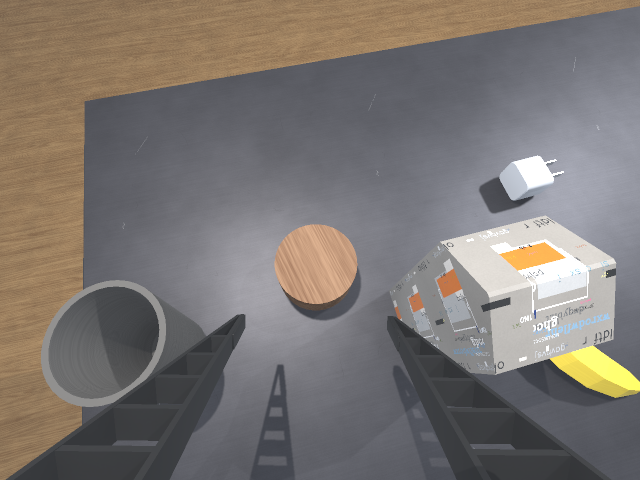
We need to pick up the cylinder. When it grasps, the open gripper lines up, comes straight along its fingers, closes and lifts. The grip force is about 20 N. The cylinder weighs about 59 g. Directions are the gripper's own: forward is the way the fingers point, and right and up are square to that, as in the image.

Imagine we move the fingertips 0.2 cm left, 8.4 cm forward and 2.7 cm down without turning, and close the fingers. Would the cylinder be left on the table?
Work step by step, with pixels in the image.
Open fingertips: (266, 309) and (360, 310)
Their height above the table: 0.4 cm
Way in: clear.
The fingers overlap it by 0.6 cm from their tips.
They only catch its edge, so the first finger pushes it aside.
Answer: Yes
